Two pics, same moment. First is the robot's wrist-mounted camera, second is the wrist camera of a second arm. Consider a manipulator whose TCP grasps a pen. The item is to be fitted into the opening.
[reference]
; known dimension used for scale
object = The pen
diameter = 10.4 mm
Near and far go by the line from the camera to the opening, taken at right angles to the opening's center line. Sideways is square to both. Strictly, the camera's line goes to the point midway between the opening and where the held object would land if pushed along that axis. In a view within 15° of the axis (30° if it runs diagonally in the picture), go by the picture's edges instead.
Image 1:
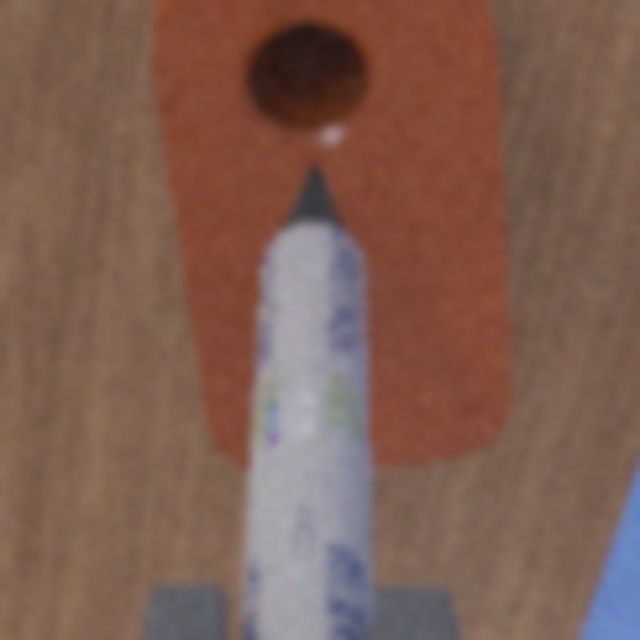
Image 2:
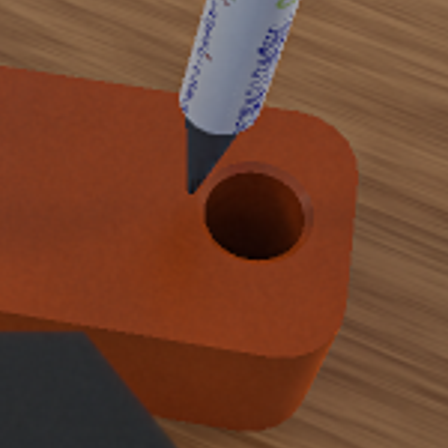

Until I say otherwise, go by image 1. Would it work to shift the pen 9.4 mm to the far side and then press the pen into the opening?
No. That move goes the wrong way. Tilt the pen's tail end 3° right, pivoting on its leading end. Move the pen 9.4 mm to the near side. Then slide it straight in.
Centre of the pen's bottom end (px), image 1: (315, 166)
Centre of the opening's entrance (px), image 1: (308, 82)
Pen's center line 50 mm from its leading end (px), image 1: (310, 417)
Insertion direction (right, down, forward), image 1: [0.00, -0.58, 0.81]
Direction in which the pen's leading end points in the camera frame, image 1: [0.05, -0.57, 0.82]
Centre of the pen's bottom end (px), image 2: (191, 191)
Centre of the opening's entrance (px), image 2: (255, 212)
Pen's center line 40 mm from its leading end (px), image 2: (244, 24)
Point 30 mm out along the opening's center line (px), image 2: (295, 103)
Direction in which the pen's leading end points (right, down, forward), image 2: [0.01, 0.49, 0.87]
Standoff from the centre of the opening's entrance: 2.5 mm
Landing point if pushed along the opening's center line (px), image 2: (188, 199)
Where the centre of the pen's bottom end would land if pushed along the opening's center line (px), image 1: (314, 156)
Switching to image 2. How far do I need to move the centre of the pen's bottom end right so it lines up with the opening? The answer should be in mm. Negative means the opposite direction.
9.3
